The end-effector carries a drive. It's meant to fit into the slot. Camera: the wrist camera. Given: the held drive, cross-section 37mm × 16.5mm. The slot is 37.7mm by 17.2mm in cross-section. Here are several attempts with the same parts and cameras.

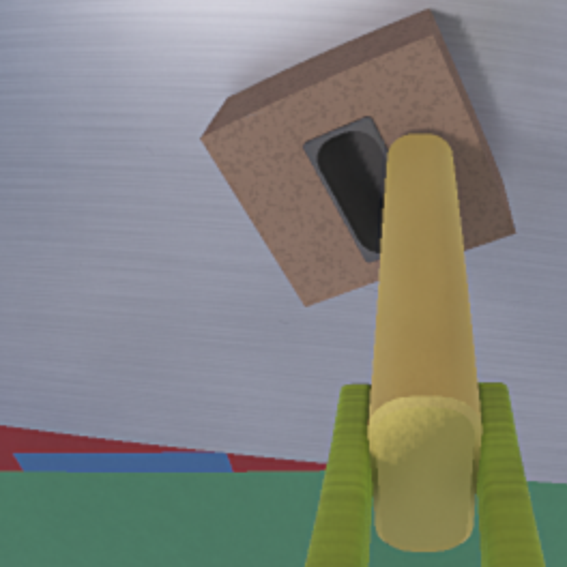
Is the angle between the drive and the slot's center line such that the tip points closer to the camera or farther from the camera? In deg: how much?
Farther, 0.1 deg
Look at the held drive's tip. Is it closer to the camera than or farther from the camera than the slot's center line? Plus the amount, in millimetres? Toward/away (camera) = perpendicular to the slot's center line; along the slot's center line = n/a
Closer, 1.2 mm
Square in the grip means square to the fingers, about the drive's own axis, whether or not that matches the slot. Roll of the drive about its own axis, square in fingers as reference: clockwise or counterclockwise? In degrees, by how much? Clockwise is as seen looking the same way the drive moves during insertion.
Clockwise, 0.5 deg
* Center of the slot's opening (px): (368, 194)
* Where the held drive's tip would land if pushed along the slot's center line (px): (420, 192)

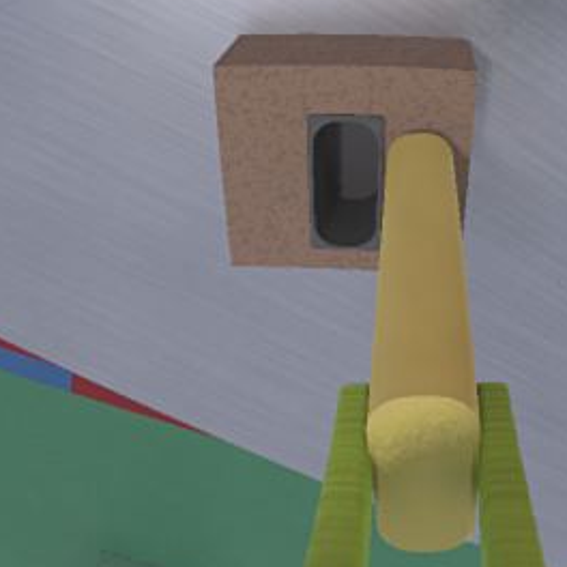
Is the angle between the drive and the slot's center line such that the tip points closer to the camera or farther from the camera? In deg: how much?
0.0 deg
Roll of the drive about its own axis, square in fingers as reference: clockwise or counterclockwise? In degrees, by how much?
Counterclockwise, 1.0 deg
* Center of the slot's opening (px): (345, 186)
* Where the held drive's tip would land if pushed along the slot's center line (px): (421, 191)

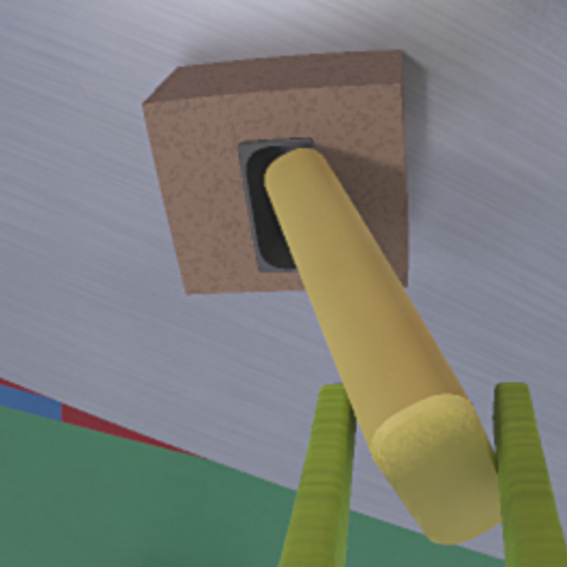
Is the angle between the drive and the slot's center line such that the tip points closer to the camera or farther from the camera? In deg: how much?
Farther, 7.1 deg
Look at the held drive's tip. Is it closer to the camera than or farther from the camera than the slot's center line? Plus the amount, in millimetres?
Closer, 4.7 mm
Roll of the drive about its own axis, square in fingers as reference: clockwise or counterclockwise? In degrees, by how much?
Counterclockwise, 19.8 deg
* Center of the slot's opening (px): (283, 210)
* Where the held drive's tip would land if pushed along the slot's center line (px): (317, 203)

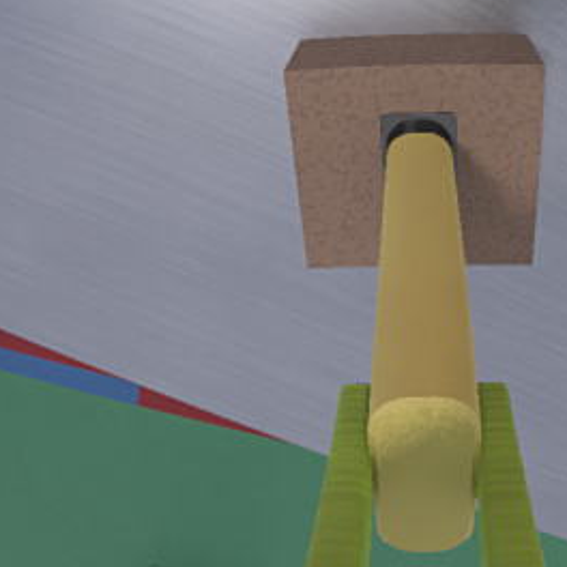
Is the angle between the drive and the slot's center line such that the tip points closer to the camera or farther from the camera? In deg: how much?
Closer, 0.1 deg
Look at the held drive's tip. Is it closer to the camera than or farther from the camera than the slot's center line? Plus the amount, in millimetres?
Farther, 0.3 mm
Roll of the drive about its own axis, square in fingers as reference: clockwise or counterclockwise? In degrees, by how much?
0.0 deg
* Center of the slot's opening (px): (420, 184)
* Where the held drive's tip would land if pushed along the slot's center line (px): (420, 185)

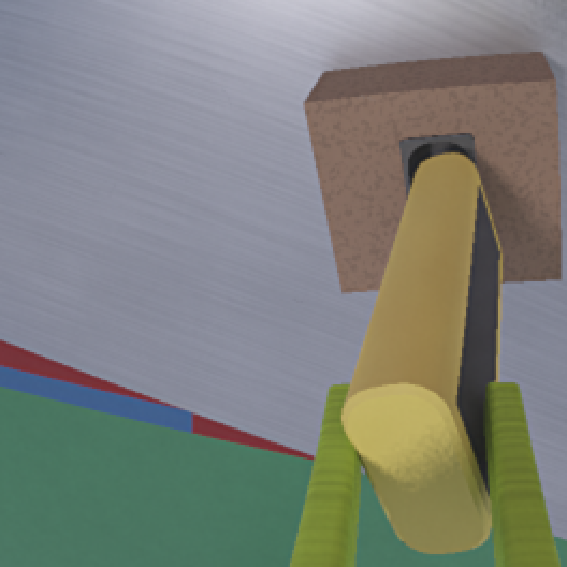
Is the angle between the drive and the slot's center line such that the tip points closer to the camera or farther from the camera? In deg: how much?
Farther, 2.0 deg
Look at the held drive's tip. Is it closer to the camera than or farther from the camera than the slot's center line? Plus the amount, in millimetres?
Closer, 0.8 mm
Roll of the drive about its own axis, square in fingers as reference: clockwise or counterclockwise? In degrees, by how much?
Counterclockwise, 16.9 deg
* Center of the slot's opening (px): (443, 205)
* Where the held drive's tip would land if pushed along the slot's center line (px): (460, 203)

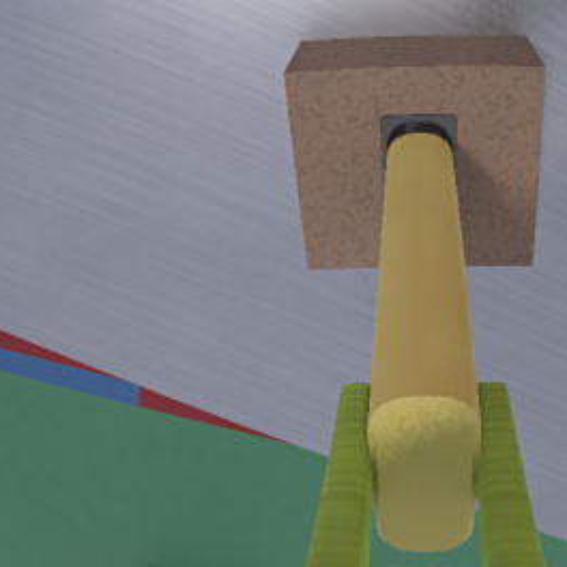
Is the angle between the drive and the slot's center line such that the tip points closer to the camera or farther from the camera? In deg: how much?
0.0 deg
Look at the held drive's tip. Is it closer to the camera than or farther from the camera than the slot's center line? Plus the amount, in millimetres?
0.0 mm
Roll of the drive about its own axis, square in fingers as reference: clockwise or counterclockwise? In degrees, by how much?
0.0 deg
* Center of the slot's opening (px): (420, 185)
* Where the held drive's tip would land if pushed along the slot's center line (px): (420, 185)

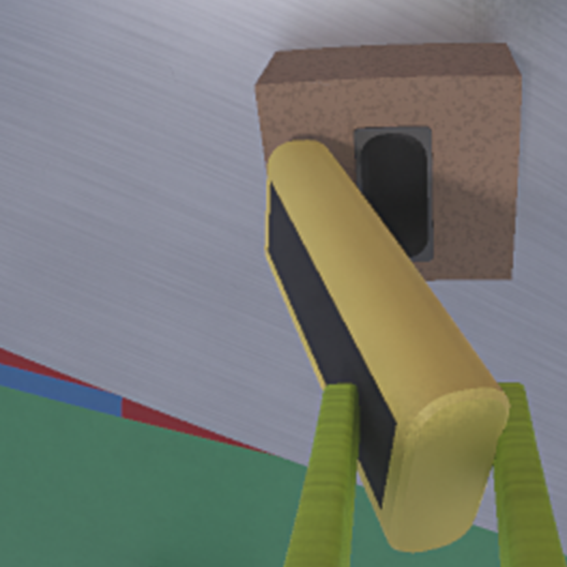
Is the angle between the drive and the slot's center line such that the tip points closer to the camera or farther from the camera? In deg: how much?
Farther, 3.8 deg
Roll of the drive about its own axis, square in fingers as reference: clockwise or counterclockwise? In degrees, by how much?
Clockwise, 9.9 deg
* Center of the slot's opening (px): (395, 199)
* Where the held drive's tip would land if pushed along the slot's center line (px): (299, 193)

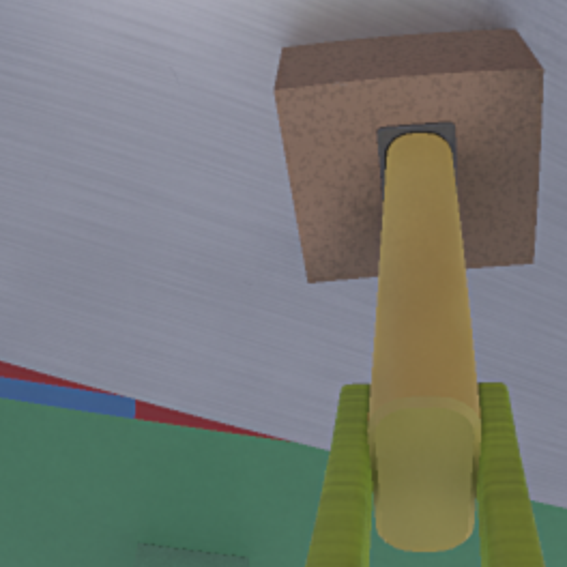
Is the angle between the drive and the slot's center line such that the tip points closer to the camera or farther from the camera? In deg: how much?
Farther, 4.9 deg
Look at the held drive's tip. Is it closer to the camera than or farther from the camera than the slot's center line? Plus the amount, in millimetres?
Closer, 0.3 mm
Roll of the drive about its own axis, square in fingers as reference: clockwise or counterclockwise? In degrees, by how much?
0.0 deg
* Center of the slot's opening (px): (420, 194)
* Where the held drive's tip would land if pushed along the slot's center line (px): (419, 193)
